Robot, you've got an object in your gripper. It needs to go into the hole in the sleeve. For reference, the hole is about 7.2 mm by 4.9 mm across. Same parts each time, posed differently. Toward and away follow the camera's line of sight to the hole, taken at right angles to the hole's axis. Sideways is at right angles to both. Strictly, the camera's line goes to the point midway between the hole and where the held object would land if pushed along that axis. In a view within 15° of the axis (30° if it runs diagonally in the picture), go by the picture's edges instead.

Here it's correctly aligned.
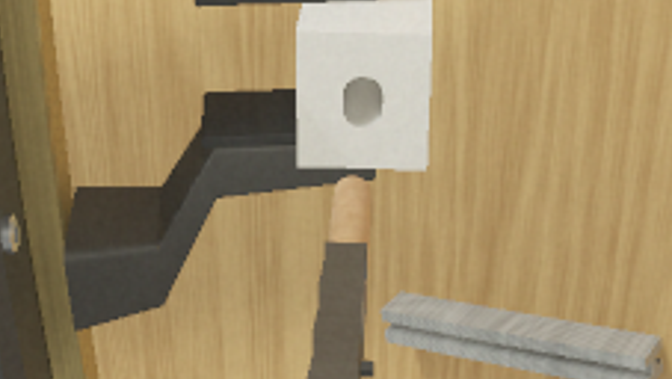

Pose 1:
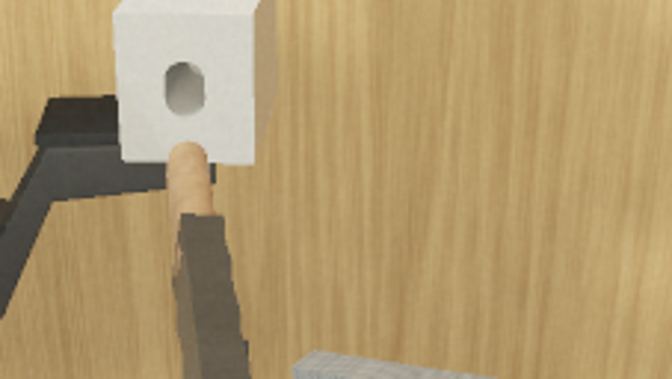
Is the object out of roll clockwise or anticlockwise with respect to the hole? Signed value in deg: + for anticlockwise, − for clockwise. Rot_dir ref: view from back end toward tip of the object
-10
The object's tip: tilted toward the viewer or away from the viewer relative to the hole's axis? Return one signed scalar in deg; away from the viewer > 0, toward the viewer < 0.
-3
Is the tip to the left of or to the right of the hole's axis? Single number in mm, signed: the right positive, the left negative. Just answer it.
3.8

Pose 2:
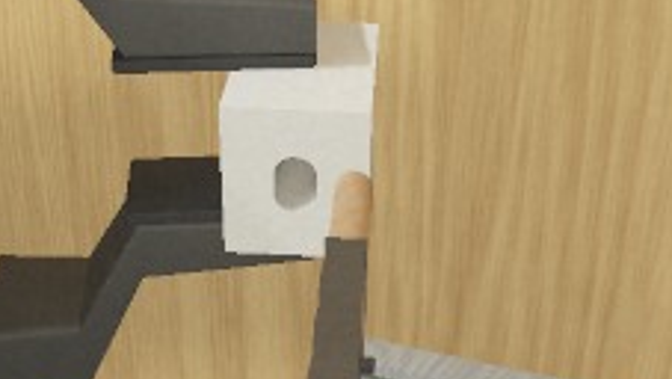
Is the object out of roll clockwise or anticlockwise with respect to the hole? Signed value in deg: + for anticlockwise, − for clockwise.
1
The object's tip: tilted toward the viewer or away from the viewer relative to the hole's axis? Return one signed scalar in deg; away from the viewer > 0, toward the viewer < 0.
-1
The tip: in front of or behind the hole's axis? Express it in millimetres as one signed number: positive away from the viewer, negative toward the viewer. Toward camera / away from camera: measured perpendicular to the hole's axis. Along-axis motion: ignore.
-3.1
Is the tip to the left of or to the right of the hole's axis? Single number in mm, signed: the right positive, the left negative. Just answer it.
6.6

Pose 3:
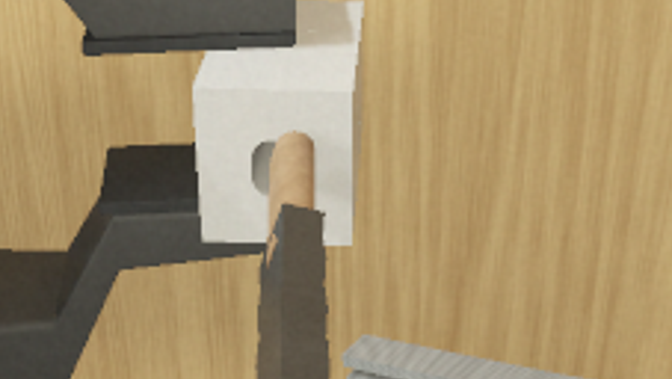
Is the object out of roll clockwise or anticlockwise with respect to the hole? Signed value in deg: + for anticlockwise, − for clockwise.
-18
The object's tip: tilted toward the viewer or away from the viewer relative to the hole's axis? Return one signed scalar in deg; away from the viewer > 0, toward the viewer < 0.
-4
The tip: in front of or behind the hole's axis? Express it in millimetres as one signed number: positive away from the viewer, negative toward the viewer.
-2.6
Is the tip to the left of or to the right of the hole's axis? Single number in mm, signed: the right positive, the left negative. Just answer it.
1.5
